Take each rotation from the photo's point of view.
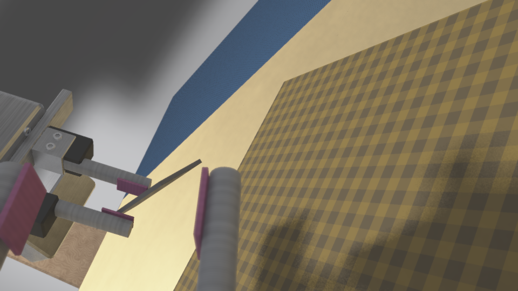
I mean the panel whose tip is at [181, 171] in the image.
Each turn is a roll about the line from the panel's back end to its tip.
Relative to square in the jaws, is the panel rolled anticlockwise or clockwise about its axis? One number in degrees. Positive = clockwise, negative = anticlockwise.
31
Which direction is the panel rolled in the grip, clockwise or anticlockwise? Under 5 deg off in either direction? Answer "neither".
clockwise
